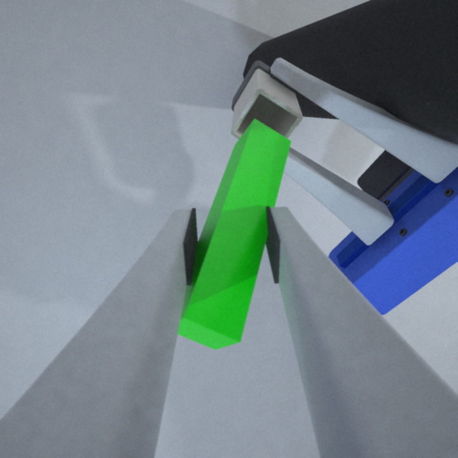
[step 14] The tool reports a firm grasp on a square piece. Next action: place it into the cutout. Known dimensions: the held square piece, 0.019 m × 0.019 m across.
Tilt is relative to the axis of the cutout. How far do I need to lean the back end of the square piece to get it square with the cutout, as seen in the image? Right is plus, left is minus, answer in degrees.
15°
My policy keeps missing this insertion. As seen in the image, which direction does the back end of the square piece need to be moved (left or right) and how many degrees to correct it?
Right, 15 degrees
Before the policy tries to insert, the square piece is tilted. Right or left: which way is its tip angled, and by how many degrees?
Right, 15 degrees
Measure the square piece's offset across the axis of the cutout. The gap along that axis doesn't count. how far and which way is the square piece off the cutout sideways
2.5 mm left
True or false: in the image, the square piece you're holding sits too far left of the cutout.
True
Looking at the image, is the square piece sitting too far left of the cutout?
Yes
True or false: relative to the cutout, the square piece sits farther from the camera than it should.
True
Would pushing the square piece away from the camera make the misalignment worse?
Yes
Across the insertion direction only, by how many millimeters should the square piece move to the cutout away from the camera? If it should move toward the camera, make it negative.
-3.3 mm
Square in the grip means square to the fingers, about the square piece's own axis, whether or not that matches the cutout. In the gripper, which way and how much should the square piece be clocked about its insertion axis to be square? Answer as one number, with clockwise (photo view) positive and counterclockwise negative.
-28°
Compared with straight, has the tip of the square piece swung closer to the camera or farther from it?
closer
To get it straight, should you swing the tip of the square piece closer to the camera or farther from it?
farther
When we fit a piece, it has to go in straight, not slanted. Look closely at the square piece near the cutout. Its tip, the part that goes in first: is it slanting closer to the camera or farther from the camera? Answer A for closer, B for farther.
A
